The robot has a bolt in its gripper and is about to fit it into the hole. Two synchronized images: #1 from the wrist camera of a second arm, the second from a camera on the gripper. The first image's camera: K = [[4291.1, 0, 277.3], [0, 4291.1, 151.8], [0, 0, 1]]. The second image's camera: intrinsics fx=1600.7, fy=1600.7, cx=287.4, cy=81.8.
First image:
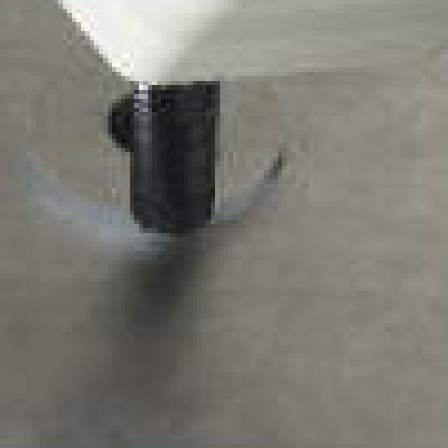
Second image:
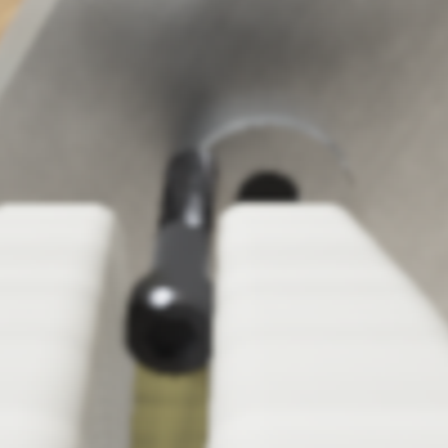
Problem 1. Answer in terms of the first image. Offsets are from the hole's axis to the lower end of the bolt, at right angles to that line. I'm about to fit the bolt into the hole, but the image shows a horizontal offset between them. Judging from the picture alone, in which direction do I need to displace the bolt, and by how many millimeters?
Left, 0.9 mm.

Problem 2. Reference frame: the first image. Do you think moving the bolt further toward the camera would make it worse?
Yes

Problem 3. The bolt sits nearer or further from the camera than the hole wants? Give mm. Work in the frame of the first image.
Nearer, 5.9 mm.

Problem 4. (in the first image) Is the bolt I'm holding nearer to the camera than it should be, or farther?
It's nearer than it should be.
